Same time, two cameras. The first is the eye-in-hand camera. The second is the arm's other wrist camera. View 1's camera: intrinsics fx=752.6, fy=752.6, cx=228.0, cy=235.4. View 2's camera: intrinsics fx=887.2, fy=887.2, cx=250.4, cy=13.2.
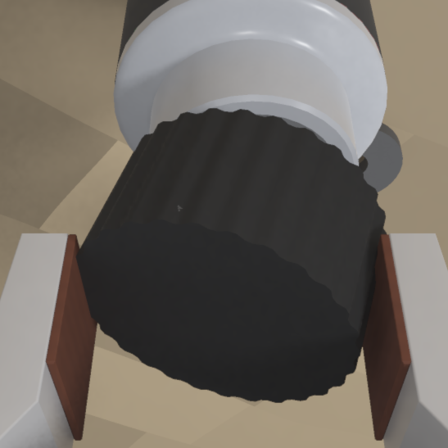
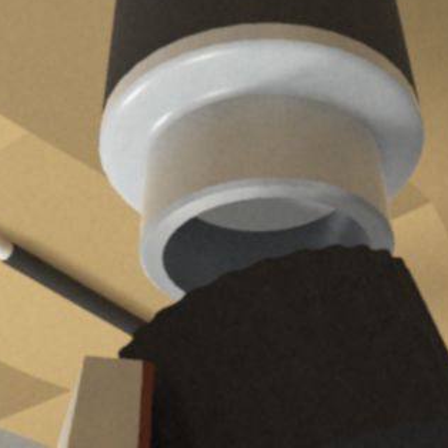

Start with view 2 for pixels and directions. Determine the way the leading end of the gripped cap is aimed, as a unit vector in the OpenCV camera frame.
[-0.31, -0.70, 0.65]
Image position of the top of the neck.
(267, 259)
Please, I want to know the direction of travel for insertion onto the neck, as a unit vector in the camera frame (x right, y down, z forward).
[-0.03, -0.68, 0.73]
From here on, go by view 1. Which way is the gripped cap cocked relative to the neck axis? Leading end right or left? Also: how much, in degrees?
Right, 17°
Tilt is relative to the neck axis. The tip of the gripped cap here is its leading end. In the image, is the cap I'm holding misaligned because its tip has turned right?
Yes
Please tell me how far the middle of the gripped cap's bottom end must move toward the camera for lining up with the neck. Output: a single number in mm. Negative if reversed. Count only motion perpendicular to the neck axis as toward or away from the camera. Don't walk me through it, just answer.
-2
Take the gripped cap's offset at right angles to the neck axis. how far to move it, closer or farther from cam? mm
farther, 2 mm
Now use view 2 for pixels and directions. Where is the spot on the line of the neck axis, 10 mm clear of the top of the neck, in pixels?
(270, 328)
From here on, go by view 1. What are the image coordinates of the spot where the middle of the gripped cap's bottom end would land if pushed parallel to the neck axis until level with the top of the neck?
(251, 170)
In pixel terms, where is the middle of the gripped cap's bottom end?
(252, 213)
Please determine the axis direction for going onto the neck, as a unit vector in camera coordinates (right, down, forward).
[0.00, -0.76, 0.65]
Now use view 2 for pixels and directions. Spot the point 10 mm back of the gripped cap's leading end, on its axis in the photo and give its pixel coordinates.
(292, 407)
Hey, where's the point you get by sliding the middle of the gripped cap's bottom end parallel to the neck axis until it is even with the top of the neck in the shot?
(263, 268)
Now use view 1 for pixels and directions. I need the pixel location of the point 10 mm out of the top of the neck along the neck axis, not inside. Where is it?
(253, 227)
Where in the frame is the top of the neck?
(252, 181)
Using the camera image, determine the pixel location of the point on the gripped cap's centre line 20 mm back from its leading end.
(213, 317)
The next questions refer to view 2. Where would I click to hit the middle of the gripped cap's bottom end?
(266, 332)
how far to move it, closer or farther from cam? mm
closer, 2 mm
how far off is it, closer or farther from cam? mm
farther, 2 mm
